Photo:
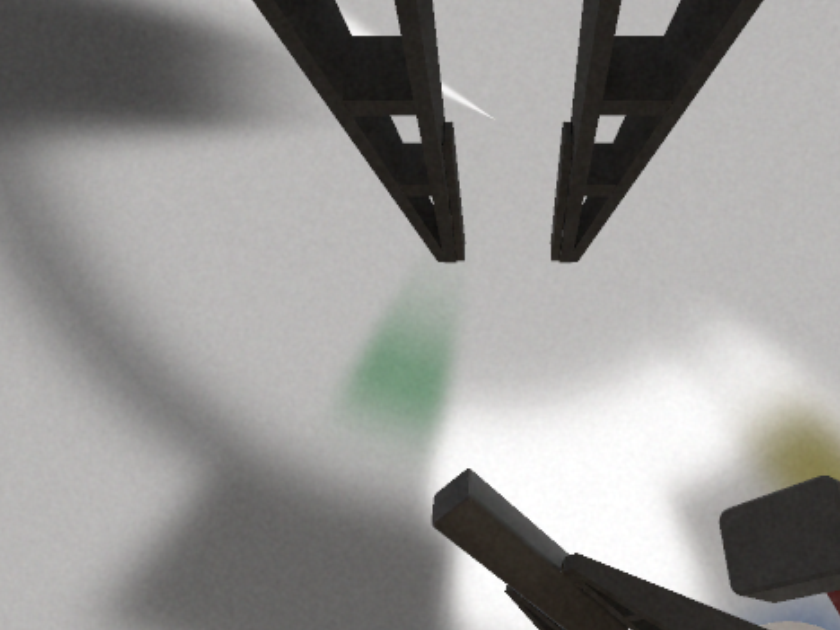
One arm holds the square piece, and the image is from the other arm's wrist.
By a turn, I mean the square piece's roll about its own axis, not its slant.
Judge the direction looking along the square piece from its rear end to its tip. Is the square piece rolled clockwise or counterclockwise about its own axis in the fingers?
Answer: clockwise
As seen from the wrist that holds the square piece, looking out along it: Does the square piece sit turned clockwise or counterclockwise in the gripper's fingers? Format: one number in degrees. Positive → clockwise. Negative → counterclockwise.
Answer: 28
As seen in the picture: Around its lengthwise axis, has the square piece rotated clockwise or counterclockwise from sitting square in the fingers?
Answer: counterclockwise
